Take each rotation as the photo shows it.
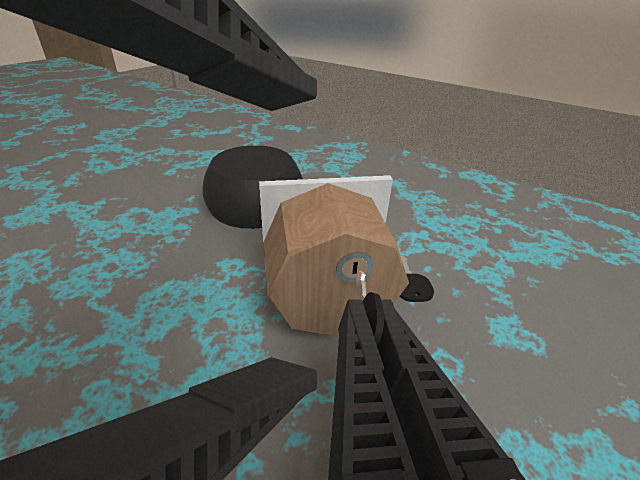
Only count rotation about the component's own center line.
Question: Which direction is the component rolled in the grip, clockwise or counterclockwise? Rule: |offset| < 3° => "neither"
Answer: clockwise

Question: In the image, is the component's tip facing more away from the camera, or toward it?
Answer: away
